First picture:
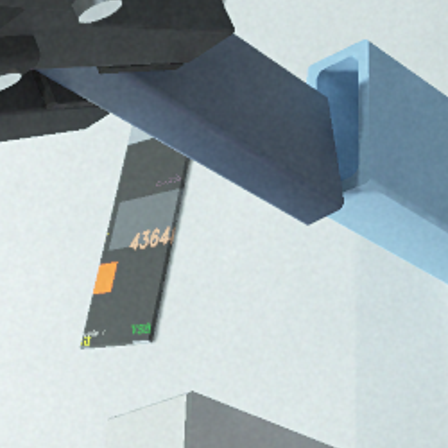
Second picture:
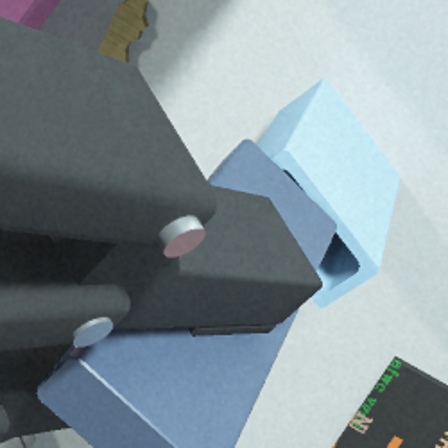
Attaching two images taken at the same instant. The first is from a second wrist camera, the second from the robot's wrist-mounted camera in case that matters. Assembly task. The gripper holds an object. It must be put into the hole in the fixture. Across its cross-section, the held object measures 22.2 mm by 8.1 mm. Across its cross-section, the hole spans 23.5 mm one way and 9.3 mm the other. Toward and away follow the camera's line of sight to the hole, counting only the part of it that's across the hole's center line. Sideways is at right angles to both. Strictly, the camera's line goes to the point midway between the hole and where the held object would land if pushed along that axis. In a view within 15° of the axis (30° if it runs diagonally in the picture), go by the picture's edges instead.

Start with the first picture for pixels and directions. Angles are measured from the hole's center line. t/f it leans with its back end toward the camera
true

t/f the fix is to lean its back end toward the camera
false

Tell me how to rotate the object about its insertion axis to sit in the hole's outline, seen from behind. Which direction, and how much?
Clockwise, 9 degrees

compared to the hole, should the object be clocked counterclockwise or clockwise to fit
clockwise

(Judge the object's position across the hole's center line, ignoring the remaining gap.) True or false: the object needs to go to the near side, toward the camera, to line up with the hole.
False

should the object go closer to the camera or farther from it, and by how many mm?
farther from the camera, 4.6 mm

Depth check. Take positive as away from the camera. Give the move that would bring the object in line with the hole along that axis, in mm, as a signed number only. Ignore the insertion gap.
+4.6

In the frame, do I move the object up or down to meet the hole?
up

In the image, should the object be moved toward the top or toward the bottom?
Top

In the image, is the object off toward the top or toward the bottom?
Bottom
